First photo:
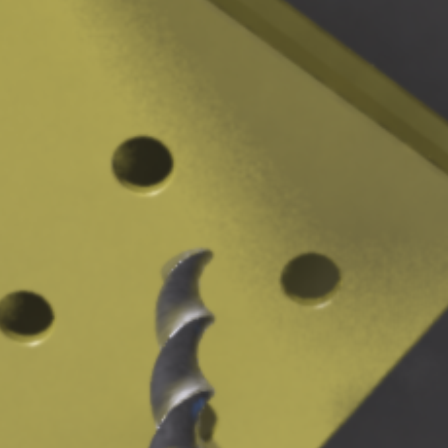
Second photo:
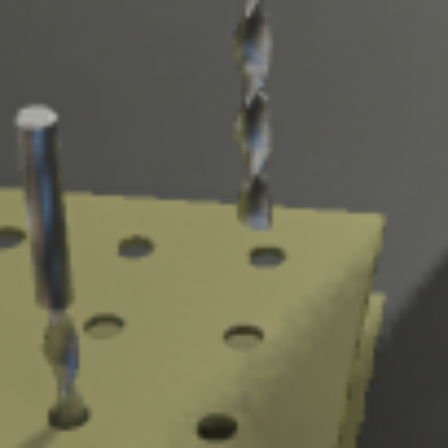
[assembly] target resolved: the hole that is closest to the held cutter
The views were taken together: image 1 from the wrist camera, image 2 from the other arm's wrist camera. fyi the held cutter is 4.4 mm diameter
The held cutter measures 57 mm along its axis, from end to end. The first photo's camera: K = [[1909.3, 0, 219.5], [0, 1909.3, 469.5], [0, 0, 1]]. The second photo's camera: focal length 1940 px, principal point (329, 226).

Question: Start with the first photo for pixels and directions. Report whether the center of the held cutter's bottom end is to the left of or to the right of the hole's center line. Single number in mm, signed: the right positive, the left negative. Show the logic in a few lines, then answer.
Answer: Leading end at (186, 263), hole at (143, 166)
Gap along the axis ≈ 19.6 mm
Pushed straight in, it lands at (190, 162)
Its miss has a component of 46.6 px to the right
Scale that way ≈ 11.84 px/mm
Offset = 46.6 / 11.84 = 3.9 mm
Answer: +3.9

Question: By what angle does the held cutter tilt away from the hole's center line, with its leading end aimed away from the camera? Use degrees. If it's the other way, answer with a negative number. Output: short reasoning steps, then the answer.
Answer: If it were straight, the held cutter would be seen about 26° from end-on
It's seen about 24° from end-on
Its rear end leans 26 - 24 = 2° nearer to the camera, so its leading end points further from the camera
Answer: +2

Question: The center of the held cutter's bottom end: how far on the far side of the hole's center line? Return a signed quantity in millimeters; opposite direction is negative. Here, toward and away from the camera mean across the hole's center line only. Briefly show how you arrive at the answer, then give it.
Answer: The first photo: leading end at (186, 263), hole at (143, 166)
The second photo: leading end at (254, 224), hole at (242, 336)
Let g be the gap along the axis, d the offset away from the first photo's camera, and s the offset to the right in the first photo
s ≈ 3.9 mm
In the first photo it looks 7.0 mm out along the axis: 0.39 g + 0.92 d - 0.03 s = 7.0
In the second photo it looks 13.5 mm out along the axis: 0.8 g - 0.22 d - 0.57 s = 13.5
Solving: g = 19.5 mm, d = -0.5 mm
Answer: -0.5
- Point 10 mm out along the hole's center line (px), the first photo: (139, 215)
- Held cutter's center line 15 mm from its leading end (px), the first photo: (183, 354)
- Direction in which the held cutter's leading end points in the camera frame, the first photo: [0.00, -0.51, 0.86]
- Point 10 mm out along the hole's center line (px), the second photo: (239, 273)
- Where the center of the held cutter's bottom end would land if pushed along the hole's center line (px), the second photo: (259, 352)
